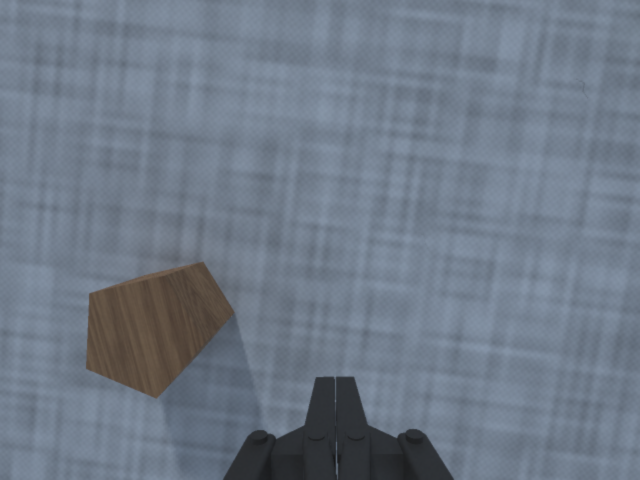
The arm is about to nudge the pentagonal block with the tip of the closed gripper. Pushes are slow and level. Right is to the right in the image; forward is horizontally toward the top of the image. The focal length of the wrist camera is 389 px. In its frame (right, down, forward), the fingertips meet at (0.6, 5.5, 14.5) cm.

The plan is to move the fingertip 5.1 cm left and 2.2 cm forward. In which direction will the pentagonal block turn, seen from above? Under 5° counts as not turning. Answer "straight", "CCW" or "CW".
straight

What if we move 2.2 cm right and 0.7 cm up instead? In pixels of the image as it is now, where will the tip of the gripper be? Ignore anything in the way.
(396, 398)
